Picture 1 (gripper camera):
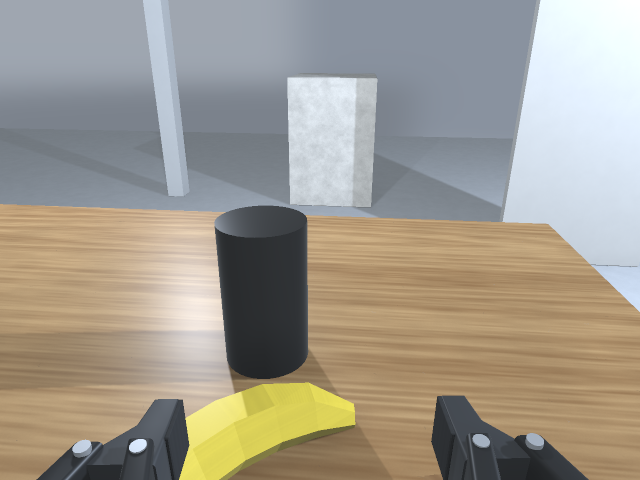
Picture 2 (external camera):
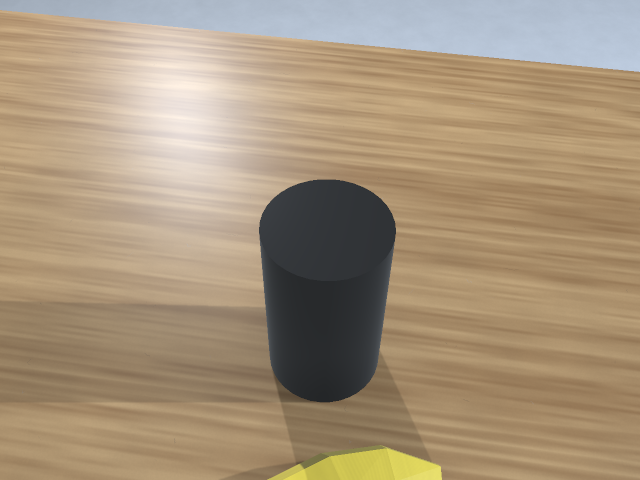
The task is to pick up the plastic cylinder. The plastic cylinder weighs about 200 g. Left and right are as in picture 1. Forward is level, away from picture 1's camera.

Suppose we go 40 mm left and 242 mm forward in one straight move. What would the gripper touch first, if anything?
The plastic cylinder
